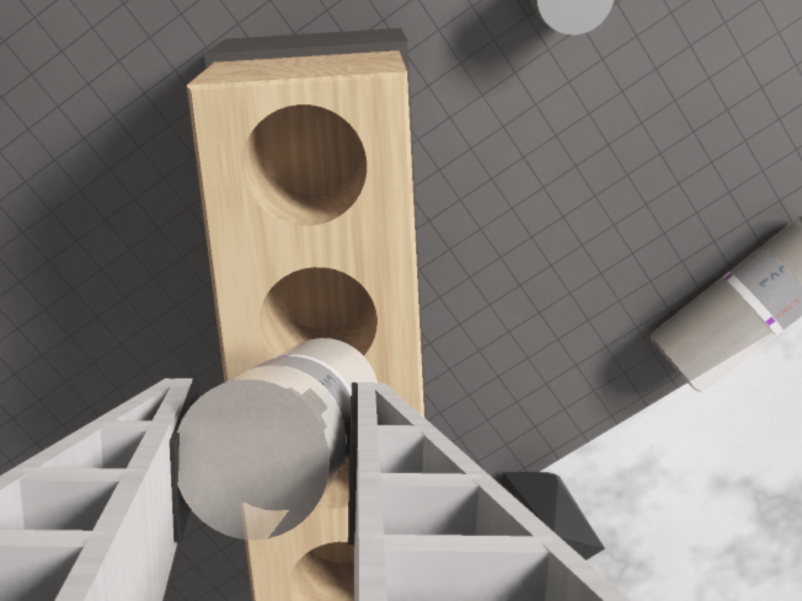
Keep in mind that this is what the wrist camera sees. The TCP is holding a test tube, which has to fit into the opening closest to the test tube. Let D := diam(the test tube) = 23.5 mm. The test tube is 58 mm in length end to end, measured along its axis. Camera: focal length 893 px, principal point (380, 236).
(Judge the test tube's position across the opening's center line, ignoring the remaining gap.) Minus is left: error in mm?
2.6 mm
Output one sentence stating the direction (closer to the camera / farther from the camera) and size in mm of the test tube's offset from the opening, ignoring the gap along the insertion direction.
The test tube is 6.9 mm farther from the camera.
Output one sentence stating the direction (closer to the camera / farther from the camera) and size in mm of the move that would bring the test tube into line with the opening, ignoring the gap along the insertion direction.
Move it 6.9 mm closer to the camera.
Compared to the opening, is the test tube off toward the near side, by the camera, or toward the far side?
Toward the far side, 6.9 mm.
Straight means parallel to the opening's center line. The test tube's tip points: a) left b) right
b
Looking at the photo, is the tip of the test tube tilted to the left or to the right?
To the right.
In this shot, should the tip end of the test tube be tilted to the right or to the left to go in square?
It should be tilted to the left.
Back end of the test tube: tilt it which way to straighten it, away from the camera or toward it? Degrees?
Away from the camera, 18.0°
